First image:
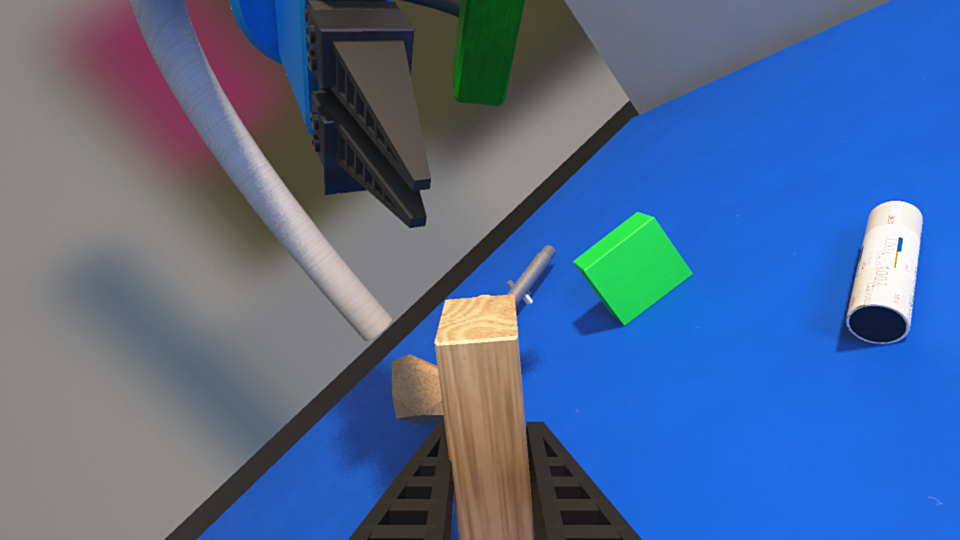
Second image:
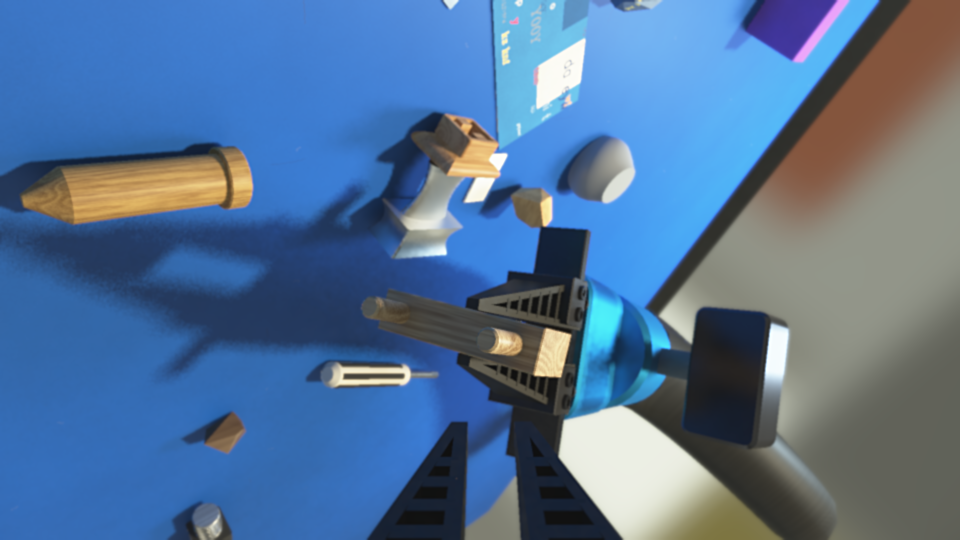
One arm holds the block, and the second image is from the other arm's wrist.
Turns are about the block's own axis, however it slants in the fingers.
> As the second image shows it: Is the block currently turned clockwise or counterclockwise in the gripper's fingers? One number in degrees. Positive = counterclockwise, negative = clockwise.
-5.4
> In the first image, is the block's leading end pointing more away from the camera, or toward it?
Away
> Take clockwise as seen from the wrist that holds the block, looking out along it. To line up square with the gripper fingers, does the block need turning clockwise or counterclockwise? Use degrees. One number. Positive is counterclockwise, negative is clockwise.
-5.4
